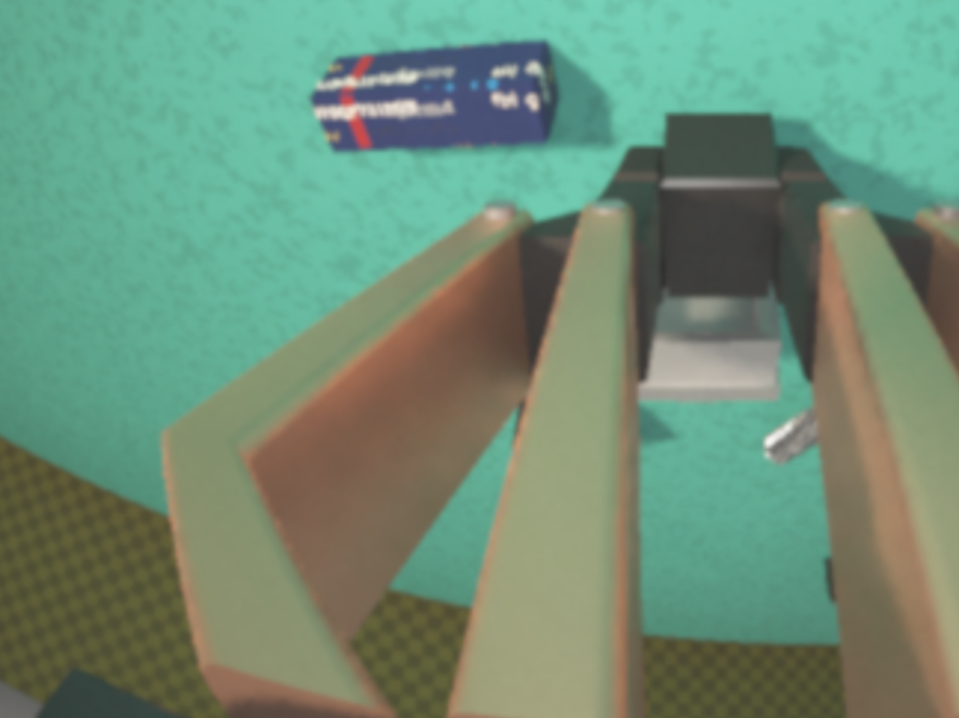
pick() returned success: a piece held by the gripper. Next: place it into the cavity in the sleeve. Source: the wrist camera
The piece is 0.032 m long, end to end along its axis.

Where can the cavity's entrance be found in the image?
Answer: (699, 279)

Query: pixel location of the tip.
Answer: (716, 263)

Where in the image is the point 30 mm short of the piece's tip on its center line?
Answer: (720, 153)

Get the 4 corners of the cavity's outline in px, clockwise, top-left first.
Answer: (644, 236), (754, 236), (761, 326), (638, 326)

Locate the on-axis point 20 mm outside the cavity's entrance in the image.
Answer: (700, 215)

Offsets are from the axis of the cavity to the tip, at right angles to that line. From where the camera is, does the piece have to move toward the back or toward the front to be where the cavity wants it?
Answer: back

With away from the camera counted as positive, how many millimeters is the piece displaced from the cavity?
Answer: -1.8 mm

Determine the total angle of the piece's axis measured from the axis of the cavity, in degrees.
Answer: 0.2 degrees

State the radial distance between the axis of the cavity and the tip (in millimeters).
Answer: 3.9 mm
